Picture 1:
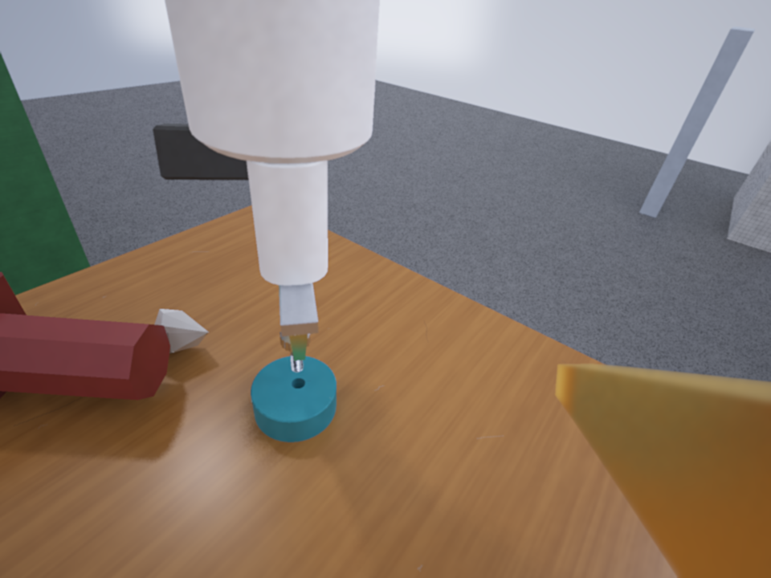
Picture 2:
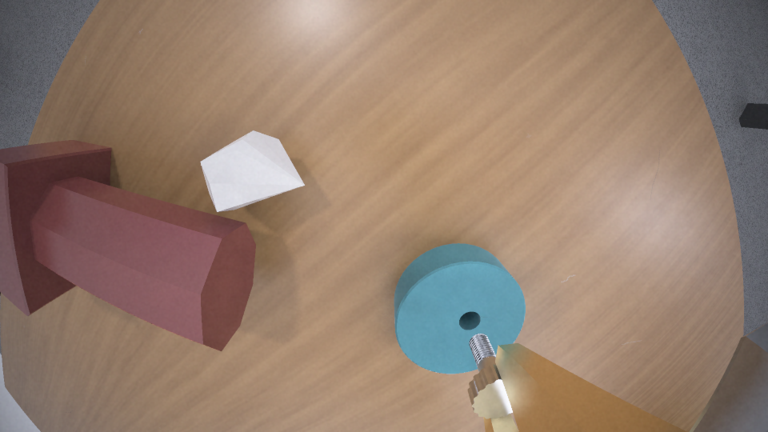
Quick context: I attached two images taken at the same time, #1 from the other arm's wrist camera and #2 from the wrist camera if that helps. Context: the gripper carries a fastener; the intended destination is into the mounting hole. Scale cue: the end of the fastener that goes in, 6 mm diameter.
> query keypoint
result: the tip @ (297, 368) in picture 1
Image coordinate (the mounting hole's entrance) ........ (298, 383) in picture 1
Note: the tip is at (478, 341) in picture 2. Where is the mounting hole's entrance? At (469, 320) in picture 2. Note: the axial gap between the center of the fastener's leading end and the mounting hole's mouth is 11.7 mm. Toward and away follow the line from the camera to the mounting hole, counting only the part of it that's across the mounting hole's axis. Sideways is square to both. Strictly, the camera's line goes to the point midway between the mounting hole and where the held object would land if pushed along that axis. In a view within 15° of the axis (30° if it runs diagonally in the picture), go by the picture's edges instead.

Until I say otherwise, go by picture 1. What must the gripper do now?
It's lined up and straight, so push it straight in.
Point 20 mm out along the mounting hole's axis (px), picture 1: (296, 357)
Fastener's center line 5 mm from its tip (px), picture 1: (296, 361)
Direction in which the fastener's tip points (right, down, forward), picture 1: [-0.08, 0.79, 0.61]
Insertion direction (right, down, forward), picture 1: [-0.08, 0.79, 0.61]
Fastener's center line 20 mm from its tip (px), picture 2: (496, 386)
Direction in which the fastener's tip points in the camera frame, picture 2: [0.01, -0.24, 0.97]
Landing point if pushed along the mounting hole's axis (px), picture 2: (469, 320)
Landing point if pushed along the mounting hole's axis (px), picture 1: (298, 383)

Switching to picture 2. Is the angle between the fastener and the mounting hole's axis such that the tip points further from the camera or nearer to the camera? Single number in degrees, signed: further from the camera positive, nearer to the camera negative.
0
